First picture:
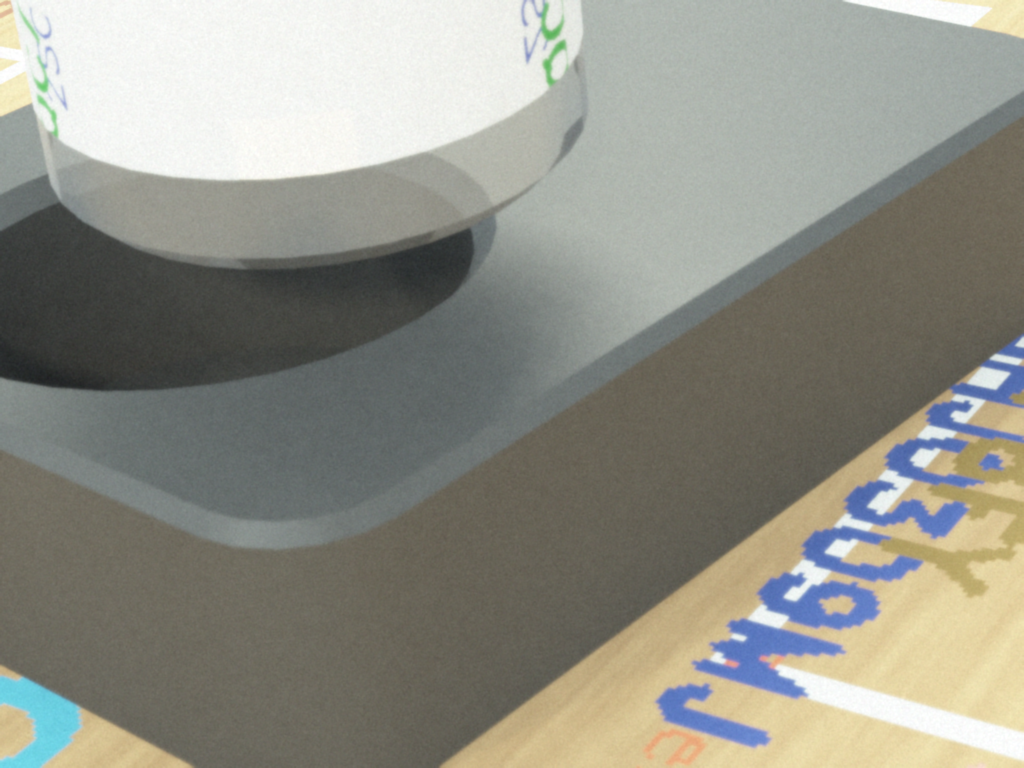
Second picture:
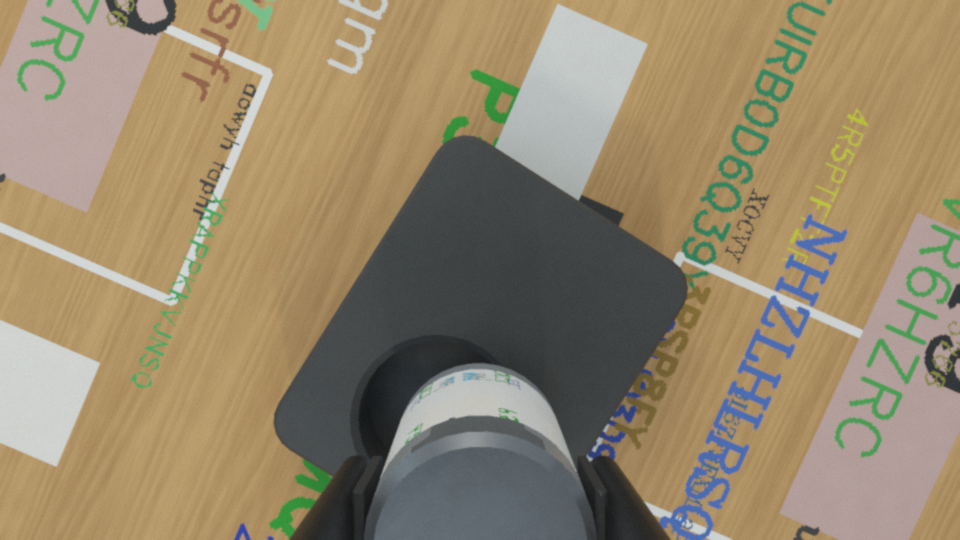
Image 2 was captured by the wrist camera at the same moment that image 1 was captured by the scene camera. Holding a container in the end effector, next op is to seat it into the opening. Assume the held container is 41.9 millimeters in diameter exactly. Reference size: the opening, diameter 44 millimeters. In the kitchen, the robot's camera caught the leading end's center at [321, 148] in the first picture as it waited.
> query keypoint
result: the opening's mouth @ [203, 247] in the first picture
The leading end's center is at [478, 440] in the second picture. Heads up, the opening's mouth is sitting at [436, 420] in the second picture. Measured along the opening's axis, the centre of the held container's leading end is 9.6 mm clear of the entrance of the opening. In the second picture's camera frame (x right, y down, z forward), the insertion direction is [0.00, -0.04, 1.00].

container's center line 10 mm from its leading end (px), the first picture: [304, 30]
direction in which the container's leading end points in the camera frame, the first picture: [0.09, 0.85, 0.52]
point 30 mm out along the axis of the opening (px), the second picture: [428, 455]
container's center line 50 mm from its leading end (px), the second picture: [480, 535]
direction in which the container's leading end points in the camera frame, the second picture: [-0.01, -0.09, 1.00]
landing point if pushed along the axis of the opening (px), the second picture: [478, 429]
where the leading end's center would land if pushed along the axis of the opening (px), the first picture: [336, 259]

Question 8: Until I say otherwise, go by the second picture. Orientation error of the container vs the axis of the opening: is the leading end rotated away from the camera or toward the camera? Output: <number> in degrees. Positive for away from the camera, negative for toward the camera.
-3.2

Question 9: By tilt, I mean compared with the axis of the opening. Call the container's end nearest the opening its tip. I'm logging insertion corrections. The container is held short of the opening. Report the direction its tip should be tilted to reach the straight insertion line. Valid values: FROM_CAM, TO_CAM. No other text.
FROM_CAM

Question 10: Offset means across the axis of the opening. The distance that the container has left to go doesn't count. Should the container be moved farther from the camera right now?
No

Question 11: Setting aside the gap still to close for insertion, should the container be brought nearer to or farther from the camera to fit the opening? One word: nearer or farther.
nearer

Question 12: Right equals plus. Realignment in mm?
-11.9 mm

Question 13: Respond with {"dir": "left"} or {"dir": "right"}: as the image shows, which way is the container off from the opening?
{"dir": "right"}

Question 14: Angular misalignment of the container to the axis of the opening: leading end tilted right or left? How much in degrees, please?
left, 0.6°

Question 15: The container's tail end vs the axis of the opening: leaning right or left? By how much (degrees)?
right, 0.6°

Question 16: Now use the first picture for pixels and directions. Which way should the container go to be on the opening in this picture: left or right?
left
